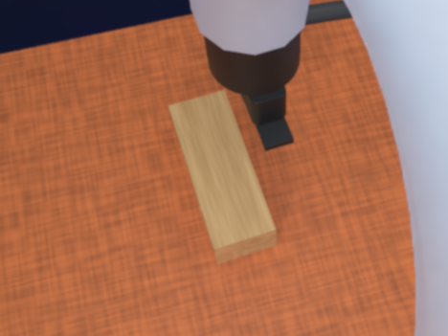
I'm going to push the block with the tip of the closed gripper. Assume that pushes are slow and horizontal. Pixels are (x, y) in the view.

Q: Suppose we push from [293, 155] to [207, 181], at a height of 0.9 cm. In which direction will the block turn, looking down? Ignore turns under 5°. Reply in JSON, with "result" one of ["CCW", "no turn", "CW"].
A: {"result": "no turn"}
